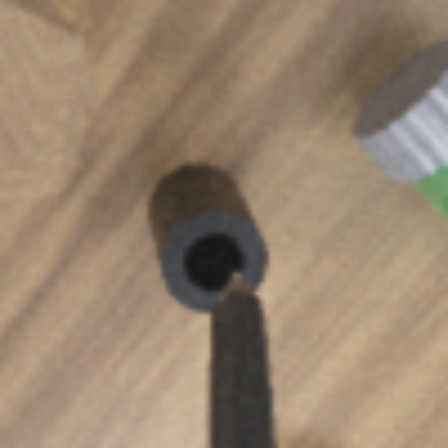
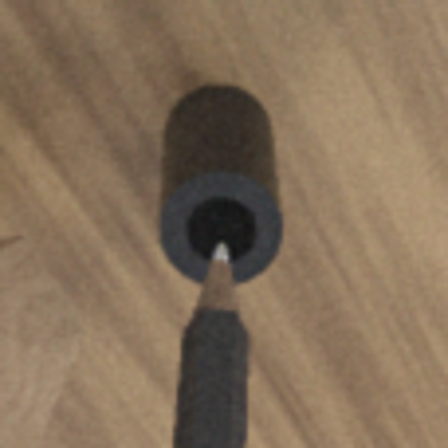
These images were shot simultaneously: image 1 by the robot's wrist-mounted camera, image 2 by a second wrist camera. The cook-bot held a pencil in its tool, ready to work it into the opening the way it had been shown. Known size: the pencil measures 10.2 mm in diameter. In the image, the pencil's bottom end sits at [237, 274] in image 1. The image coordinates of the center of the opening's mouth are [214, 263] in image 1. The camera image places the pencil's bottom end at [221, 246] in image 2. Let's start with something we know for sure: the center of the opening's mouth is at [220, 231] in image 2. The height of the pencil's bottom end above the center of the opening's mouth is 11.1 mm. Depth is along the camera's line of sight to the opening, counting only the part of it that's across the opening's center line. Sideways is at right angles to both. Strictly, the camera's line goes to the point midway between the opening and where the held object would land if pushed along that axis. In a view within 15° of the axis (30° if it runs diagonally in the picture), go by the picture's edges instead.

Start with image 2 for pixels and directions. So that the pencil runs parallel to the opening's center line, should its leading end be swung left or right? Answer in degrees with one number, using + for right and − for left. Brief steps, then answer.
Leading end at [221, 246]
30 mm back along its center line: [214, 370]
If it were straight, that would be at [224, 351]
The difference has a component of 10.9 px left
At about 6.93 px/mm, that's 10.9 / 6.93 = 1.6 mm
Its rear end leans asin(1.6 / 30) = 3° that way, so its leading end points right
So: -3

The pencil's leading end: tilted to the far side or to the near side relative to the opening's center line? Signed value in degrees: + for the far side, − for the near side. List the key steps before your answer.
Leading end at [221, 246]
30 mm back along its center line: [214, 370]
If it were straight, that would be at [224, 351]
The difference has a component of 19.2 px to the far side
At about 5.83 px/mm, that's 19.2 / 5.83 = 3.3 mm
Its rear end leans asin(3.3 / 30) = 6° that way, so its leading end points to the near side
So: -6

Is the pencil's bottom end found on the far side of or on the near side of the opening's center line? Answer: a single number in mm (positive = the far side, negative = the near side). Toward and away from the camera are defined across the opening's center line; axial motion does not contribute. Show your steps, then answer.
Image 2: leading end at [221, 246], opening at [220, 231]
Image 1: leading end at [237, 274], opening at [214, 263]
Let g be the gap along the axis, d the offset away from image 2's camera, and s the offset to the right in image 2
s ≈ 0.0 mm
In image 2 it looks 2.3 mm out along the axis: 0.47 g + 0.88 d = 2.3
In image 1 it looks 3.3 mm across the axis (right is positive): -1.0 d + 0.07 s = 3.3
Solving: g = 11.1 mm, d = -3.3 mm
So: -3.3
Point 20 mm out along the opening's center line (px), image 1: [227, 298]
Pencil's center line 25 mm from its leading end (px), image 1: [238, 323]
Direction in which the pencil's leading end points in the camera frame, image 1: [0.12, -0.48, 0.87]
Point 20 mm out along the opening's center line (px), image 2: [222, 294]
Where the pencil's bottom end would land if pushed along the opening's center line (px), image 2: [220, 213]
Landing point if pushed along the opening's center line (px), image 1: [229, 256]

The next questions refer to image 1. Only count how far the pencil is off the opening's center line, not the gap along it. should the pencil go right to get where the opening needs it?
no

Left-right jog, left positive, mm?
3.3 mm

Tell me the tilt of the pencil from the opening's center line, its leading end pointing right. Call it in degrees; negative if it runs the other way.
6
